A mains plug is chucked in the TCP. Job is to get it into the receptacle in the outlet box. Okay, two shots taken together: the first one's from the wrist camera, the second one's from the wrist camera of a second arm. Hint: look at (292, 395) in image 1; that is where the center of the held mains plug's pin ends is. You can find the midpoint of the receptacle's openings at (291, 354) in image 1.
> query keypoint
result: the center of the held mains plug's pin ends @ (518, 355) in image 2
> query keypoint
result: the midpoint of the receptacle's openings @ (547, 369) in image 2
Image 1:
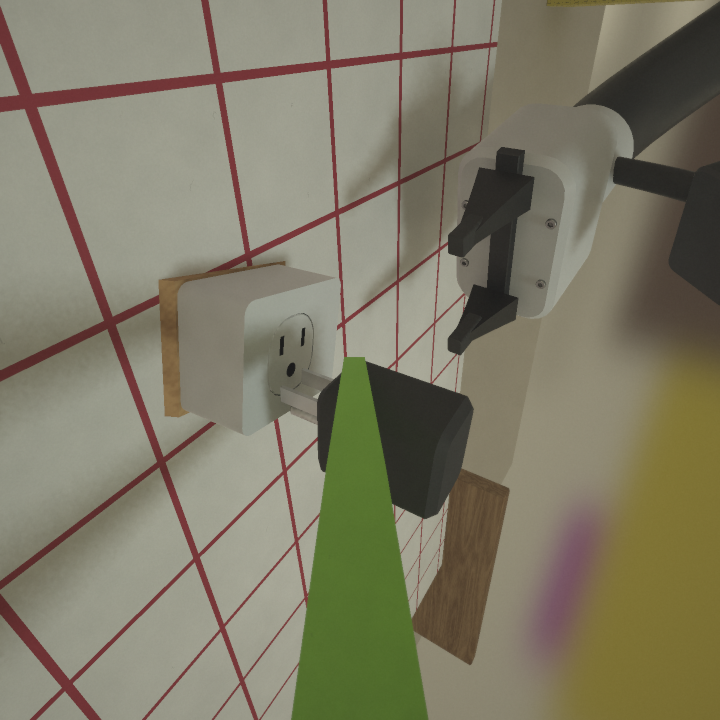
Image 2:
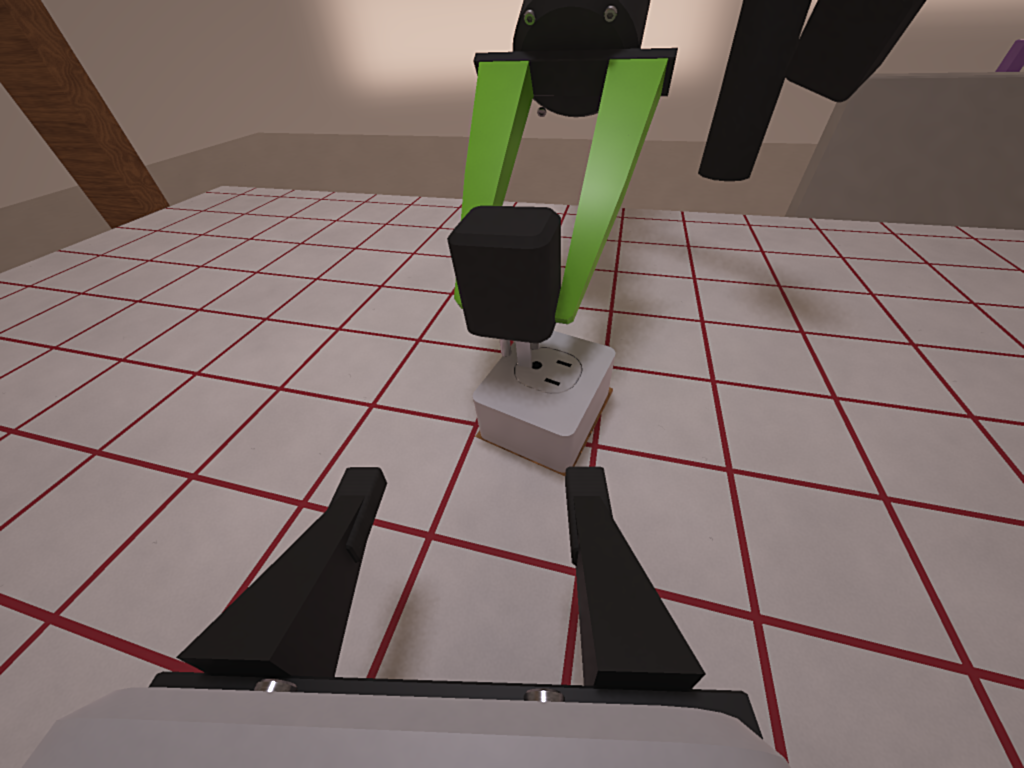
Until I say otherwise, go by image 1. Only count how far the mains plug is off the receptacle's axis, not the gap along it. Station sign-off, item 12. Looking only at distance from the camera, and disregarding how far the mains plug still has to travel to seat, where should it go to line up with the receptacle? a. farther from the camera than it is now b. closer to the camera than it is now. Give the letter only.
b

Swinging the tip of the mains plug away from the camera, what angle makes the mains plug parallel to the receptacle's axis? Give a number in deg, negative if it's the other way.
+0.7

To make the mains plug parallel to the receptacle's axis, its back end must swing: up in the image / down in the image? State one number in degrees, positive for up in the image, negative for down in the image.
+1.9

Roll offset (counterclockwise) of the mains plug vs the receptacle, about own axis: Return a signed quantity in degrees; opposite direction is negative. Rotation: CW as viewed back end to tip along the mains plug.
+12.0

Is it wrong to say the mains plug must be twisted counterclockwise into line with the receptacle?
Yes
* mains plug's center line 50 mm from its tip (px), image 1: (416, 445)
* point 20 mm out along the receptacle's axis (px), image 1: (339, 370)
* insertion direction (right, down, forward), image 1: [-0.87, -0.27, 0.41]
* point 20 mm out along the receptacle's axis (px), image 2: (548, 335)
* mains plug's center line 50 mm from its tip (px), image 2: (507, 255)
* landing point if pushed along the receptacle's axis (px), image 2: (518, 358)
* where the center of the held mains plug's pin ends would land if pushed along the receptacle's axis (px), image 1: (288, 393)
